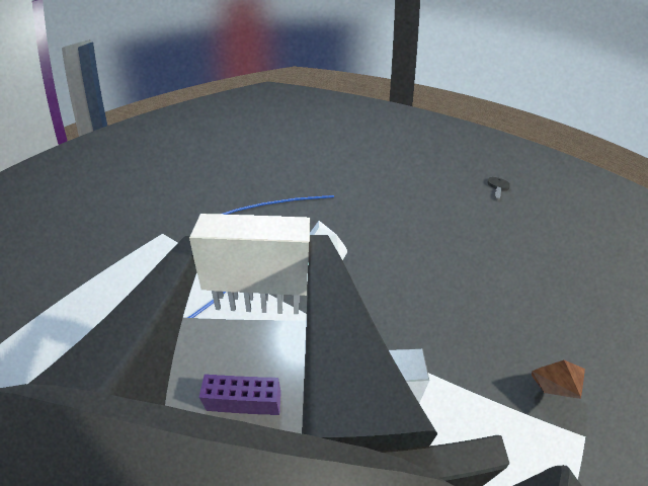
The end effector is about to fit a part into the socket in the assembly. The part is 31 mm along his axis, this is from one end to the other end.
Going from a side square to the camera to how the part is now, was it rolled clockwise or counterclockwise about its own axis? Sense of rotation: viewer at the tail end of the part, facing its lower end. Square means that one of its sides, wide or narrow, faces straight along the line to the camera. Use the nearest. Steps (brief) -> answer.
Across its lower end, its midline runs from (217, 302) to (298, 306)
Square to the camera, that would run from (216, 308) to (298, 300)
So it's rolled about 11° clockwise
Answer: clockwise

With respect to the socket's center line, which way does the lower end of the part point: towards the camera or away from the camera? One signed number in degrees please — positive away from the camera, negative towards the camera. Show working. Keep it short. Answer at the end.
Lower end at (257, 304)
30 mm back along its center line: (251, 230)
If it were straight, that would be at (245, 227)
The difference has a component of 3.5 px towards the camera
At about 2.01 px/mm, that's 3.5 / 2.01 = 1.7 mm
Its tail end leans asin(1.7 / 30) = 3° that way, so its lower end points away from the camera
Answer: 3

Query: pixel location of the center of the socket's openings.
(238, 387)

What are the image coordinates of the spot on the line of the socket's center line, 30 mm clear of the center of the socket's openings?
(223, 343)

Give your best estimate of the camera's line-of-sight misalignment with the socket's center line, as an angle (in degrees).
33

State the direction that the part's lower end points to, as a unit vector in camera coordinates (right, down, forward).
[-0.07, 0.78, 0.62]

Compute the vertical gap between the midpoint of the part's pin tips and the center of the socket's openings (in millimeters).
43.1

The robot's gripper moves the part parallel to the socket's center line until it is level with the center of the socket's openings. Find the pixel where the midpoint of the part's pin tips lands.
(271, 376)

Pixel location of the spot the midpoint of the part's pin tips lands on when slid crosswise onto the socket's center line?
(215, 318)
